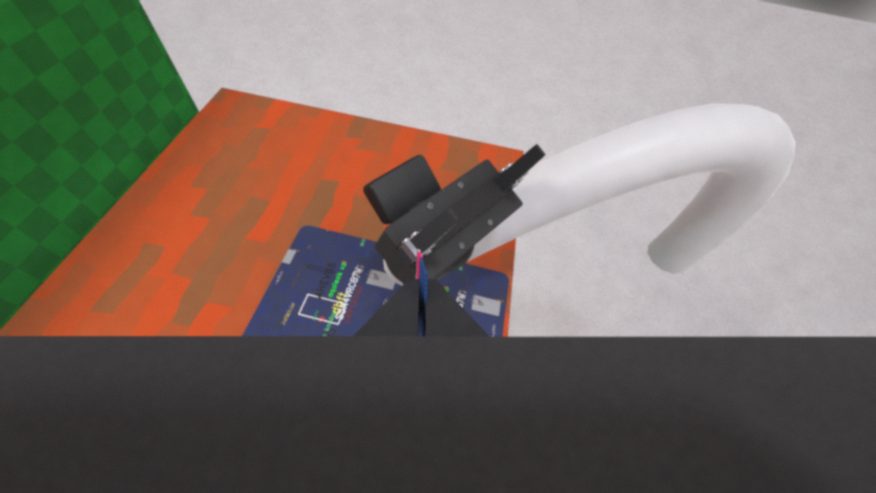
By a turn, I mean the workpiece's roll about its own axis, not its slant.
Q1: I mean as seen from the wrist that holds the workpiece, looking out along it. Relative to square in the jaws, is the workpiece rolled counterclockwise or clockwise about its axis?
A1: clockwise
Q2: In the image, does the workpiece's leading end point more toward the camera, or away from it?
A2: away
